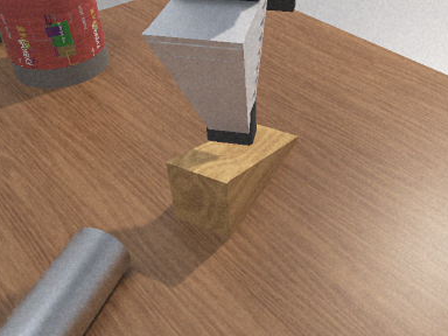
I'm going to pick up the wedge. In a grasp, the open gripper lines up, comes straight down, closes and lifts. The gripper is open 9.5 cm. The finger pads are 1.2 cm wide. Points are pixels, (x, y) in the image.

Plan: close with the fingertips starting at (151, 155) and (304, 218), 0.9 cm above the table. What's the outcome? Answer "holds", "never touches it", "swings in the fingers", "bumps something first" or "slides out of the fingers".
holds
